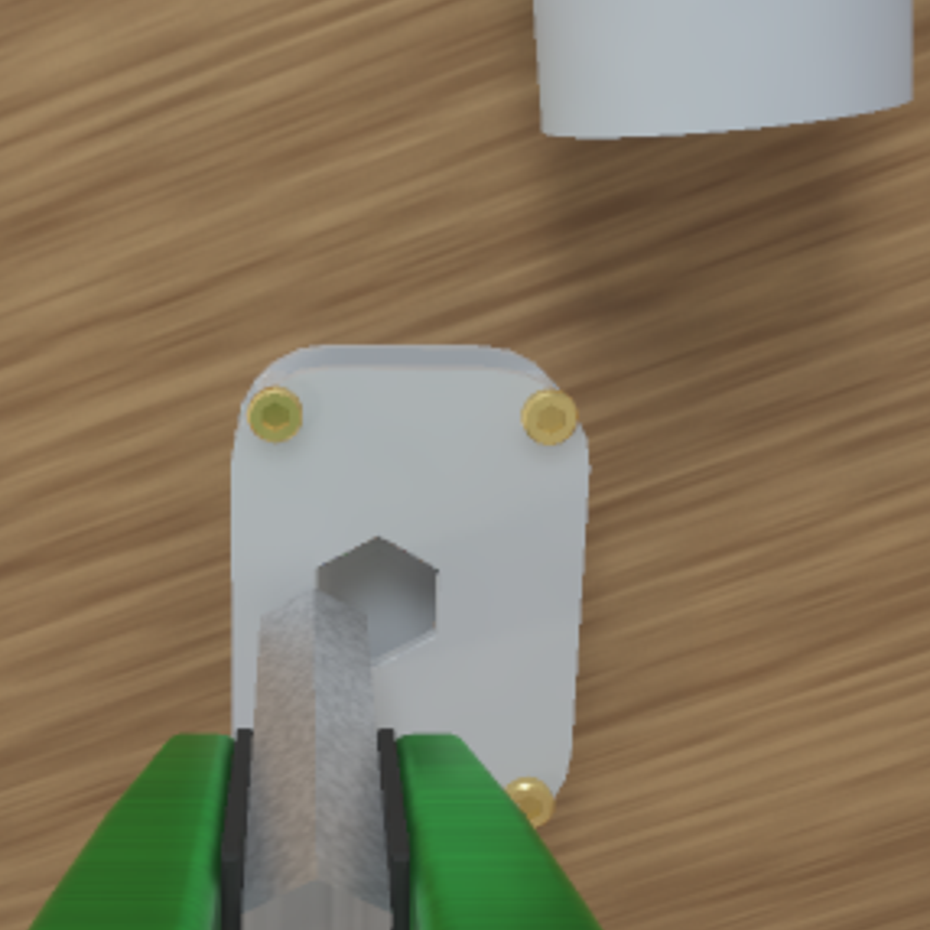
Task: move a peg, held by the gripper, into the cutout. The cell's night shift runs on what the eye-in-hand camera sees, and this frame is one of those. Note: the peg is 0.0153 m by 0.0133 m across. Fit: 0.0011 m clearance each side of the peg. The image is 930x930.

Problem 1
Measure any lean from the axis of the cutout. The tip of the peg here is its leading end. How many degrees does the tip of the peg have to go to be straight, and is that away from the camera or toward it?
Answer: 5.4°, away from the camera
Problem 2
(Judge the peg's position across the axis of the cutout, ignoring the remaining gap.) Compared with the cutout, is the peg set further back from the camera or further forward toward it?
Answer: Further back
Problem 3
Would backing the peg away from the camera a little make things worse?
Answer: Yes
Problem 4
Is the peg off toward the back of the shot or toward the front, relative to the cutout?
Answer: Toward the back
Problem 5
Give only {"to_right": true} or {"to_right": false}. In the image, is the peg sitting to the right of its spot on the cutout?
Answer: {"to_right": false}
